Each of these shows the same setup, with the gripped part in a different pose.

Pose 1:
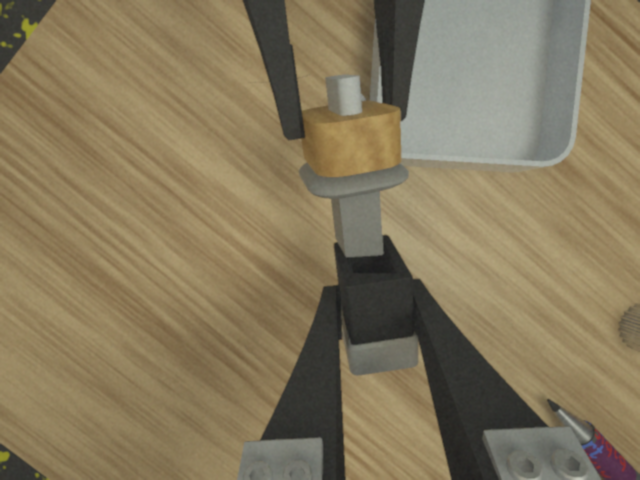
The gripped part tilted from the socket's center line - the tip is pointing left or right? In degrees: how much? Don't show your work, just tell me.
0°

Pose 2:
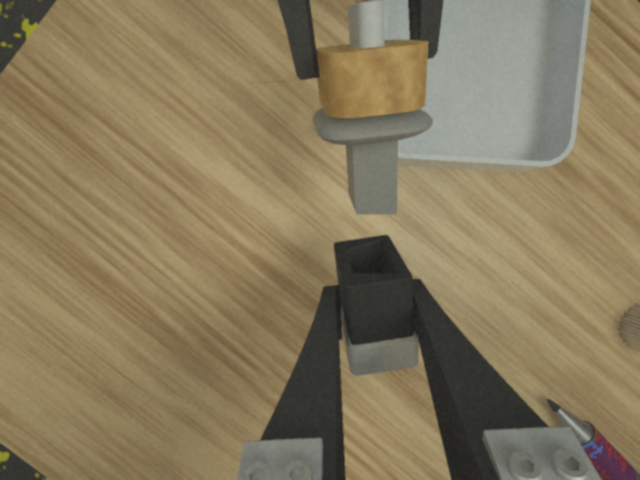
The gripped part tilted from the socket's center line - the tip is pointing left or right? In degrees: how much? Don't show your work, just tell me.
2° left

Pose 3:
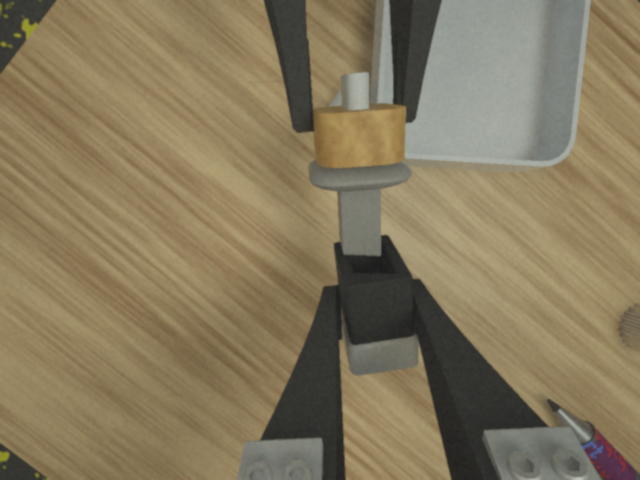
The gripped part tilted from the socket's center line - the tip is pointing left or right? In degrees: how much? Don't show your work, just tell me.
3° left

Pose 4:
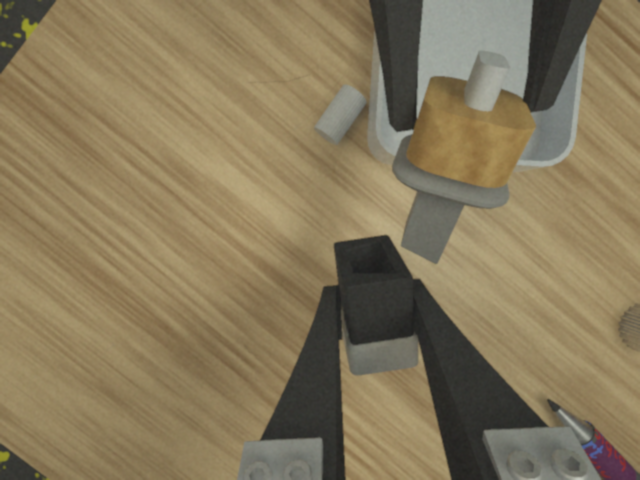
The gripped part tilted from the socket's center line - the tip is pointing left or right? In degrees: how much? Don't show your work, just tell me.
17° left

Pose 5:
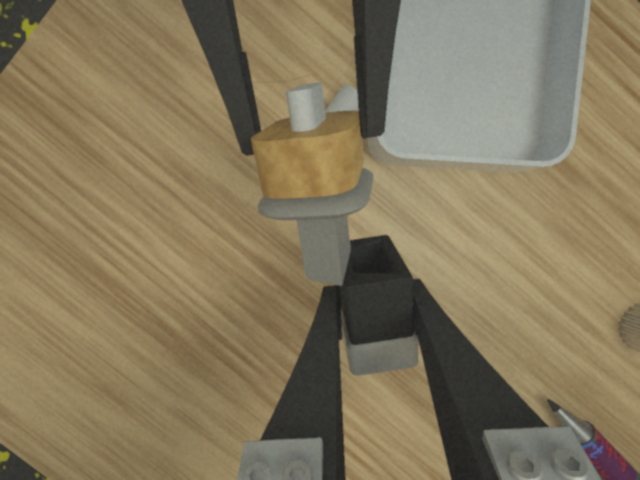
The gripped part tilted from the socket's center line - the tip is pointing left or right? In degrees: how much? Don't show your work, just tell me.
0°

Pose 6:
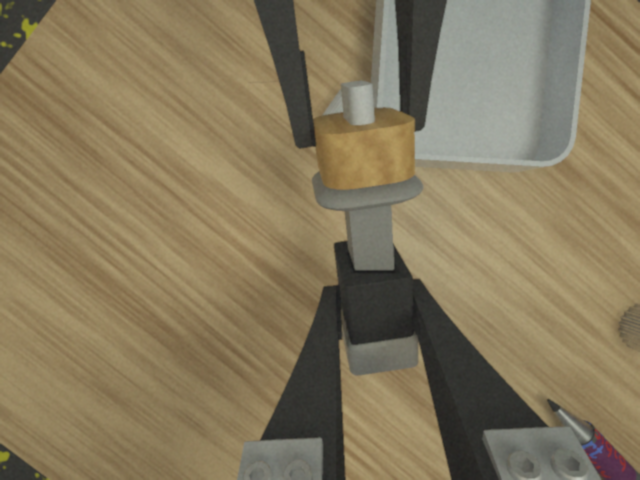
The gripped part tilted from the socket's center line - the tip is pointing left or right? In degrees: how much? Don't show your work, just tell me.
0°

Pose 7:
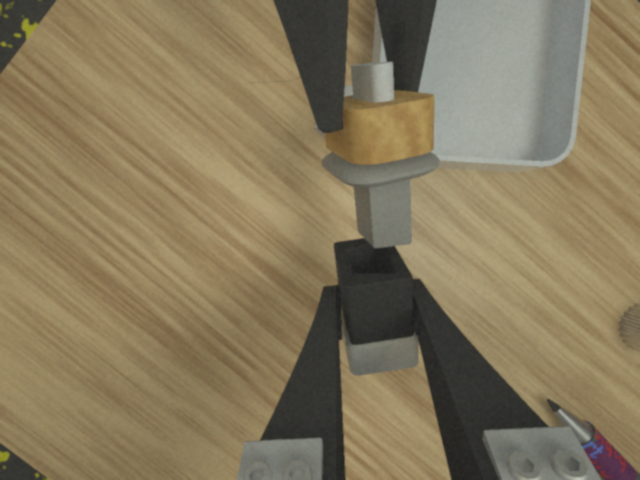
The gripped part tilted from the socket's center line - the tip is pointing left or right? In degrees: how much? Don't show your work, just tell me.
0°

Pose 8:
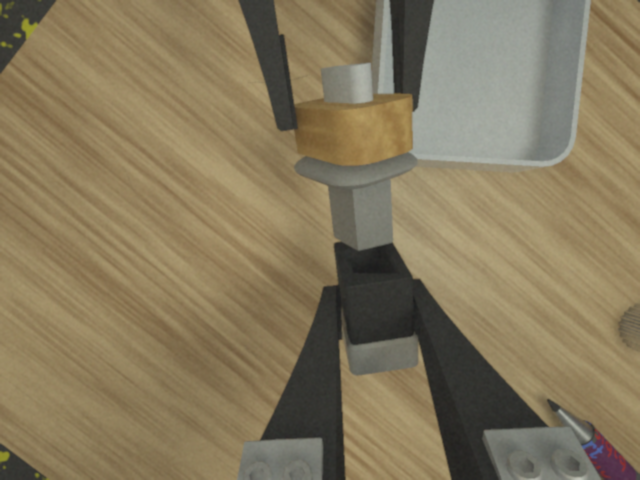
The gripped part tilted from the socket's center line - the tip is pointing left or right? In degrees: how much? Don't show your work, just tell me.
0°
